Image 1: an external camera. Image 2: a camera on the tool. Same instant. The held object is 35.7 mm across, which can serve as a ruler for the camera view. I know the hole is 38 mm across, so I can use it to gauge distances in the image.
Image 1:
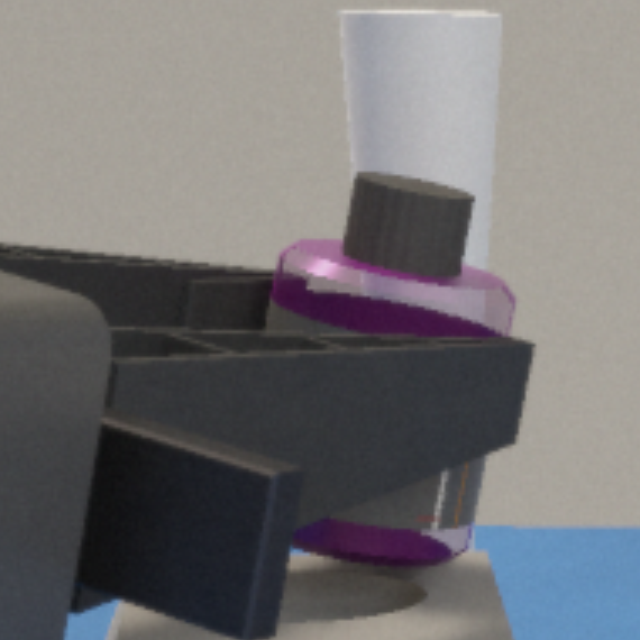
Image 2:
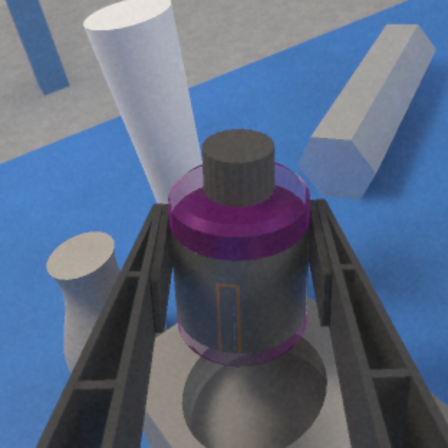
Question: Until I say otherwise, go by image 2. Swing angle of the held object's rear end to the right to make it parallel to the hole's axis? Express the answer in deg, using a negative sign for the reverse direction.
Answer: -11
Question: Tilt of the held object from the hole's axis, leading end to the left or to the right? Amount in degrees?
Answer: left, 11°
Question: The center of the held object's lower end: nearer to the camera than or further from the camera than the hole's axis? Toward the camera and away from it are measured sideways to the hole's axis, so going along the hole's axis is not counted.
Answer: further
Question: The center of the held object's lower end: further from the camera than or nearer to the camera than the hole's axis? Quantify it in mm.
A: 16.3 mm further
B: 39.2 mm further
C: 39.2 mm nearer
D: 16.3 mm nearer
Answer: A
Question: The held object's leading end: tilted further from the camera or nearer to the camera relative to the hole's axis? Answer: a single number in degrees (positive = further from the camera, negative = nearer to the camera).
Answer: -1
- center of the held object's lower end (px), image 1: (350, 537)
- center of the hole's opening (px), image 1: (297, 596)
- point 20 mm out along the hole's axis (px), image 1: (294, 462)
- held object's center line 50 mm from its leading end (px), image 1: (409, 216)
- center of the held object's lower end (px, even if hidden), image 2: (242, 320)
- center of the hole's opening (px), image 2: (253, 385)
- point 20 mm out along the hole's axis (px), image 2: (238, 330)
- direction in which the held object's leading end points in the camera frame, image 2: [0.01, 0.92, 0.38]
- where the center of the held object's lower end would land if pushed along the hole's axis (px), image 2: (246, 335)
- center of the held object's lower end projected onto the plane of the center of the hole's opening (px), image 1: (351, 576)
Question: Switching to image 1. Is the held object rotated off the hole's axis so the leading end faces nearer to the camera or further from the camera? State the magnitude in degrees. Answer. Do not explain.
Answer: further, 3°
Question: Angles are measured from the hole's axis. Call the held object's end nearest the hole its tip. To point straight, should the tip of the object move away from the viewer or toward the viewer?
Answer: toward
